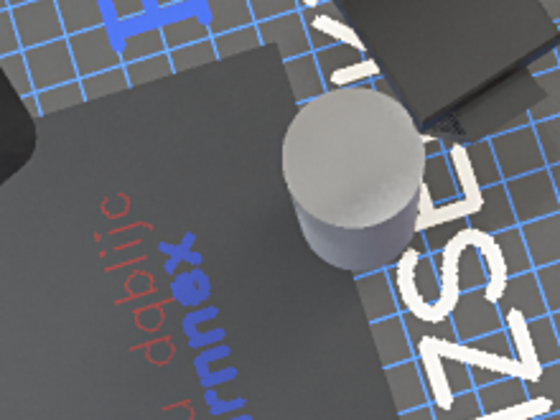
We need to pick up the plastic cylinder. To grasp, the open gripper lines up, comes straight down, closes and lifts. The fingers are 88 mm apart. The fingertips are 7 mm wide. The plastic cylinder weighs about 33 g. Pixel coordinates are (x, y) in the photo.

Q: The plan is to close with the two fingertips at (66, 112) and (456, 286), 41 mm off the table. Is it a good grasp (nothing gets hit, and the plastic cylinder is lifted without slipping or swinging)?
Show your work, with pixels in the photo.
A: Way in: clear.
The fingers overlap it by 22 mm from their tips.
They only catch its edge, so the first finger pushes it aside.
Answer: No.
